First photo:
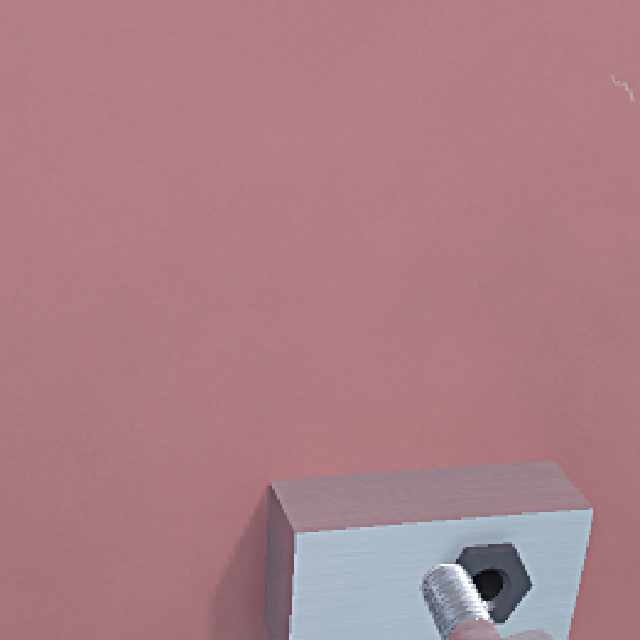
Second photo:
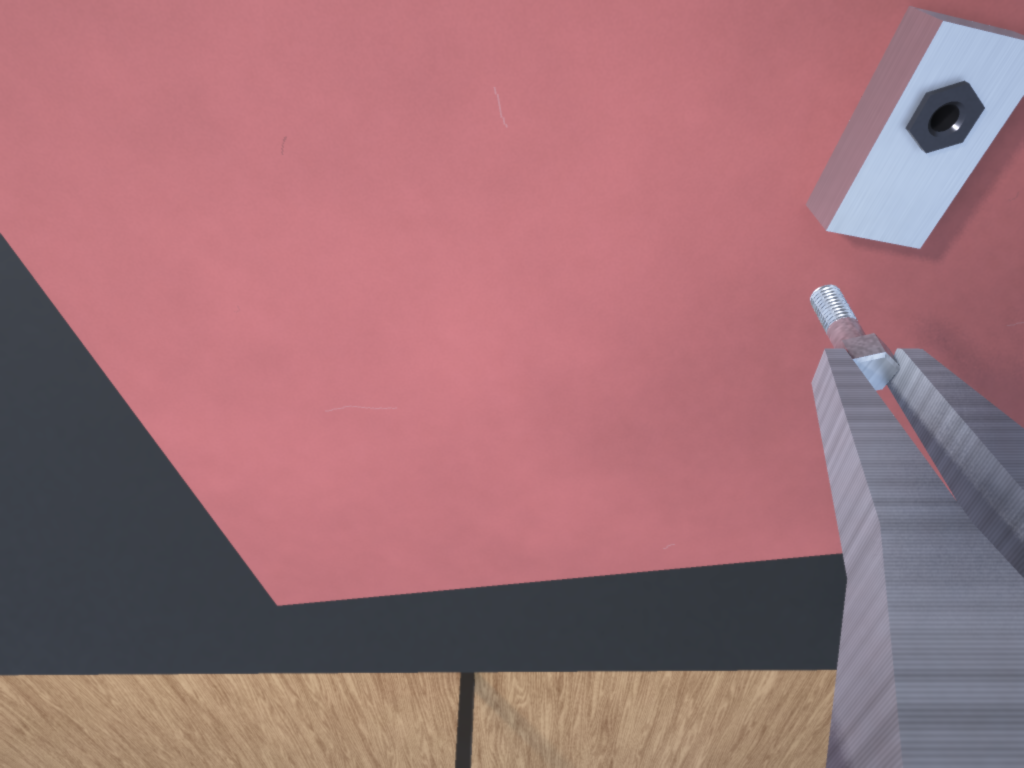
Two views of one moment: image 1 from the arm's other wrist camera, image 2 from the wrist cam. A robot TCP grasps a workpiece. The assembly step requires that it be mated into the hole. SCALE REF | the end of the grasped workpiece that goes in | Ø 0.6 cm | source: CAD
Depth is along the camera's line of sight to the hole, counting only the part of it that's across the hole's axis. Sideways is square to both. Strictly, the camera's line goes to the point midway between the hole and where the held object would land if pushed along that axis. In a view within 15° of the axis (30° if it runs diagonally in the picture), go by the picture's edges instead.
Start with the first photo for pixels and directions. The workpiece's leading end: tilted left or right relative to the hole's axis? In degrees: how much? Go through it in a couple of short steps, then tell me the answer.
Leading end at [444, 583]
10 mm back along its center line: [470, 636]
If it were straight, that would be at [476, 636]
The difference has a component of 5.0 px left
At about 9.16 px/mm, that's 5.0 / 9.16 = 0.5 mm
Its rear end leans asin(0.5 / 10) = 3° that way, so its leading end points right
Answer: Right, 3°

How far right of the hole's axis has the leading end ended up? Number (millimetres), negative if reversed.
-4.5

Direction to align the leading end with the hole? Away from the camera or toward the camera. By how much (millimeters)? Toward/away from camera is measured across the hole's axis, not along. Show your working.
The first photo: leading end at [444, 583], hole at [487, 589]
The second photo: leading end at [824, 295], hole at [946, 119]
Let g be the gap along the axis, d the offset away from the first photo's camera, and s the offset to the right in the first photo
s ≈ -4.5 mm
In the first photo it looks -3.3 mm out along the axis: 0.67 g + 0.74 d + 0.01 s = -3.3
In the second photo it looks 35.6 mm across the axis (down is positive): -0.77 d - 0.64 s = 35.6
Solving: g = 42.1 mm, d = -42.5 mm
Answer: Away, 42.5 mm

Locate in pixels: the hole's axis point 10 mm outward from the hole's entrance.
[511, 627]

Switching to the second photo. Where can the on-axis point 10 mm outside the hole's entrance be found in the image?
[970, 134]

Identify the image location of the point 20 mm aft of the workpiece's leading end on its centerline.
[861, 361]

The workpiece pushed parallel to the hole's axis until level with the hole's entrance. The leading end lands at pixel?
[763, 204]

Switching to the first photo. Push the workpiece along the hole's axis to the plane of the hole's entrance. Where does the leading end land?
[335, 413]

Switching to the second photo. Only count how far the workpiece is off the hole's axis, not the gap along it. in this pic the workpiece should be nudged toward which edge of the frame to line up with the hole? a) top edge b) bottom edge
a

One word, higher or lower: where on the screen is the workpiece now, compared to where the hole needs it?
lower
